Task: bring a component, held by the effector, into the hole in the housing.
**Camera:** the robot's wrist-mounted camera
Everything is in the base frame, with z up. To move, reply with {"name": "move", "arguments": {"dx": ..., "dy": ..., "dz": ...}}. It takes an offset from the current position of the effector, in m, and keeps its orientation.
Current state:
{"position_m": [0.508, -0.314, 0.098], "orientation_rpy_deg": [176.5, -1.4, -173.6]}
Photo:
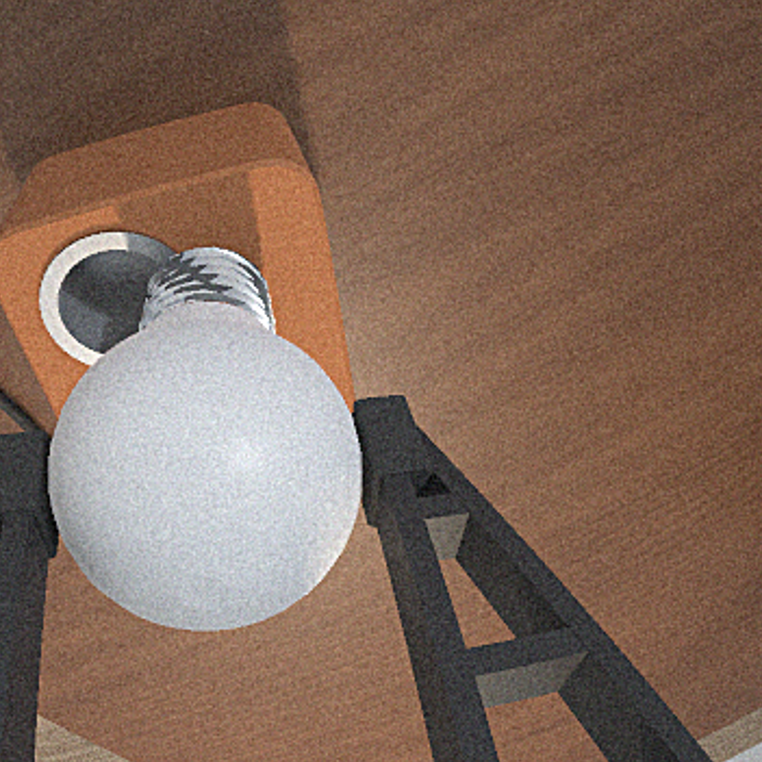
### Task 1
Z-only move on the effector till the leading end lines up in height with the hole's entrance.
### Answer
{"name": "move", "arguments": {"dx": 0.000, "dy": 0.000, "dz": -0.002}}
